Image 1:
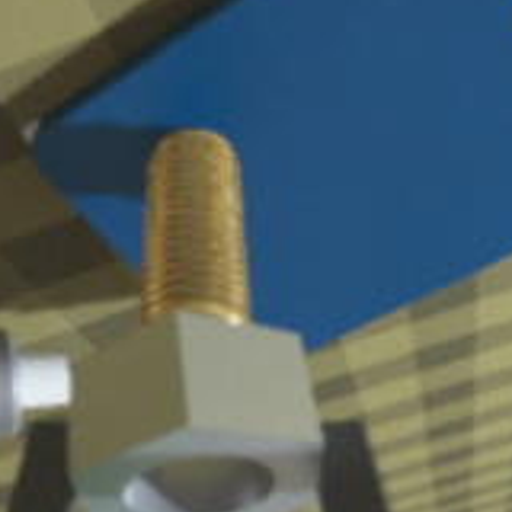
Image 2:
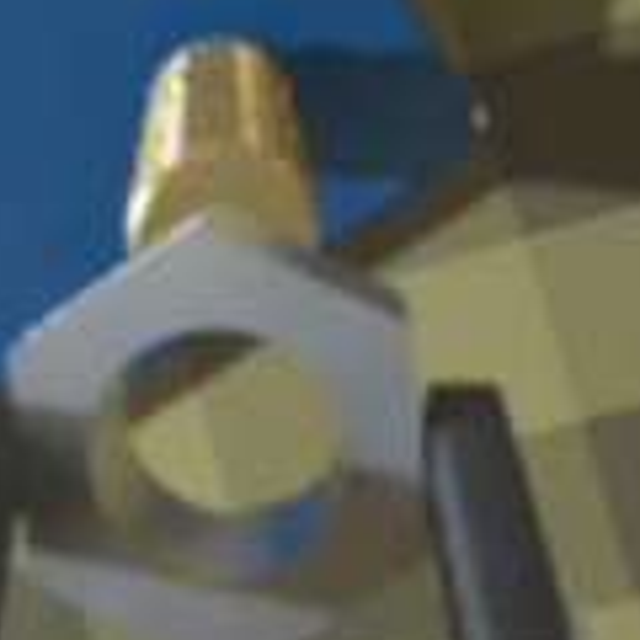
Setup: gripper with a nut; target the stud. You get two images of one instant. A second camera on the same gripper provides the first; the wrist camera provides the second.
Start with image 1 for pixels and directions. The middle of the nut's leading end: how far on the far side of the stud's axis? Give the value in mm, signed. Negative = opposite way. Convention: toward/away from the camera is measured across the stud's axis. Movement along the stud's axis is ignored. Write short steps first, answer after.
Image 1: leading end at (189, 382), stud at (194, 349)
Image 2: leading end at (234, 403), stud at (224, 239)
Let g be the gap along the axis, d the offset away from image 1's camera, and s the offset to the right in image 1
s ≈ -0.6 mm
In image 1 it looks 3.8 mm out along the axis: 0.7 g + 0.71 d = 3.8
In image 2 it looks 11.9 mm out along the axis: 0.32 g - 0.95 d - 0.02 s = 11.9
Solving: g = 13.5 mm, d = -8.0 mm
Answer: -8.0

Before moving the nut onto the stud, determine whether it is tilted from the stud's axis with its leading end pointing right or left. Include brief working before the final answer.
Leading end at (189, 382)
10 mm back along its center line: (198, 459)
If it were straight, that would be at (188, 450)
The difference has a component of 9.2 px right
At about 9.19 px/mm, that's 9.2 / 9.19 = 1.0 mm
Its rear end leans asin(1.0 / 10) = 6° that way, so its leading end points left
Answer: Left

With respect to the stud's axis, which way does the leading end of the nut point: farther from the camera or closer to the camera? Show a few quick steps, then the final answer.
If it were straight, the nut would be seen about 47° from end-on
It's seen about 59° from end-on
Its rear end leans 59 - 47 = 12° farther from the camera, so its leading end points closer to the camera
Answer: Closer
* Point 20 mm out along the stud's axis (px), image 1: (194, 469)
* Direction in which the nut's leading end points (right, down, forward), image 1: [-0.10, -0.79, 0.61]
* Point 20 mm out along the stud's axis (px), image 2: (226, 336)
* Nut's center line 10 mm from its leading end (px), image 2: (221, 440)
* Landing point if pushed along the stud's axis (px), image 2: (232, 331)
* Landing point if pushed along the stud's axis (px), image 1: (189, 305)

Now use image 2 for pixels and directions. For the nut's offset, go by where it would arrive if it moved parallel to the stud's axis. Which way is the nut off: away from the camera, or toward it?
away

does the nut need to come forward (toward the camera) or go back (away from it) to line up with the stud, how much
forward, 8.0 mm
